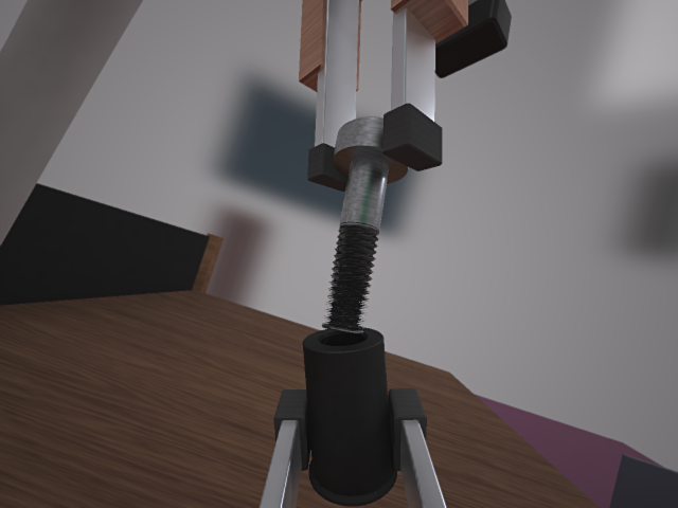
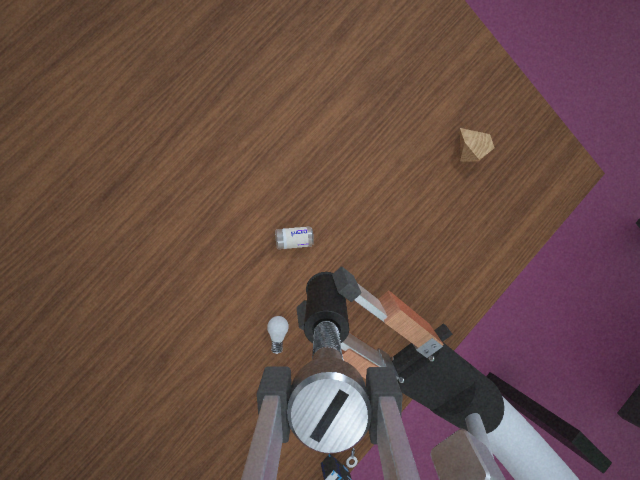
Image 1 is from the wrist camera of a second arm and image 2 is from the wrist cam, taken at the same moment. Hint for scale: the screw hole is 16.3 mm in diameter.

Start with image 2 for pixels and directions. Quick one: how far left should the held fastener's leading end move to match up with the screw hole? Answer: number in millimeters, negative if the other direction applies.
0
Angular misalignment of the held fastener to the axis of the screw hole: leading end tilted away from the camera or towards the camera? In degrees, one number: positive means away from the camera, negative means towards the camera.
19.0
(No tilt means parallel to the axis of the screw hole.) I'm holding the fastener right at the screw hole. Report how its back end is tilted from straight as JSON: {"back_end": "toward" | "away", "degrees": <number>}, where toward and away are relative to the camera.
{"back_end": "toward", "degrees": 19.0}
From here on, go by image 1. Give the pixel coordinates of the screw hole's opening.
(342, 337)
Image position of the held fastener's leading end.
(342, 330)
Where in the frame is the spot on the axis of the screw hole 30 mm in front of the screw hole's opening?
(336, 255)
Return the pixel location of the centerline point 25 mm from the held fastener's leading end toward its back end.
(353, 263)
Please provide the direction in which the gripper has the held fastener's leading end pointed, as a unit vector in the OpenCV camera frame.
[-0.17, 0.97, -0.18]
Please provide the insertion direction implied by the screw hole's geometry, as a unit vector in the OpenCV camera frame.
[0.08, 1.00, 0.03]
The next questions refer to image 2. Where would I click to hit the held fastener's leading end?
(326, 332)
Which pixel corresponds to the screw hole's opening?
(326, 329)
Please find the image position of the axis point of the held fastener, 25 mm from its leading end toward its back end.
(327, 350)
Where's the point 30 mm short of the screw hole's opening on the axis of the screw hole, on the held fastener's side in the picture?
(326, 367)
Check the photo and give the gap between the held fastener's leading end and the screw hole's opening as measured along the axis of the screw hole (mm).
2
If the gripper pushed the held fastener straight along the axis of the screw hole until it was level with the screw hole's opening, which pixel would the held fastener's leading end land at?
(326, 330)
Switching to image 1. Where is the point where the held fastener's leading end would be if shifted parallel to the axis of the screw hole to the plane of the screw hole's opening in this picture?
(342, 337)
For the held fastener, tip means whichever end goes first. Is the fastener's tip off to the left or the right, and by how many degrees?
The left, 14.1°
